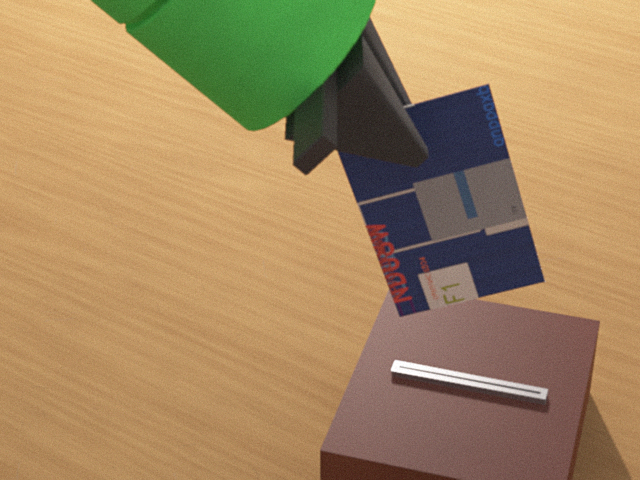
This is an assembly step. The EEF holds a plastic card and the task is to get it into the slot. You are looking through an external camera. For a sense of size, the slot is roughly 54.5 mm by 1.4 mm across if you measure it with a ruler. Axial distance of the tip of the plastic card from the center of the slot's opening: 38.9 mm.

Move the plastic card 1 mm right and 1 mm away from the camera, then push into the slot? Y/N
No. Swing the plastic card's back end 16.8° right and 4.8° away from the camera, pivoting on its leading end. Twist it 16.6° clockwise, as seen from its back end. Then make that move, and push it straight in.

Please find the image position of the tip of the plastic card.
(471, 299)

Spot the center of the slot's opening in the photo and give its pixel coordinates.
(468, 379)

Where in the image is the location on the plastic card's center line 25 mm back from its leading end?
(454, 247)

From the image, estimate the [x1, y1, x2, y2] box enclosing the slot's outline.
[400, 365, 538, 393]

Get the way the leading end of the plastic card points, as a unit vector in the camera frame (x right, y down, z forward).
[0.31, 0.75, 0.58]

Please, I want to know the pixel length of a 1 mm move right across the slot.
2.7

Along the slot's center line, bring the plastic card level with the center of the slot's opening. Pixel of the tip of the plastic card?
(466, 380)

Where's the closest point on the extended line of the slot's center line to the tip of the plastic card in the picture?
(474, 298)

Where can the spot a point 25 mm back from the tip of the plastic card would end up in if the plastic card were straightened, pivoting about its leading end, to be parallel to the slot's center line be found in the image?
(475, 242)
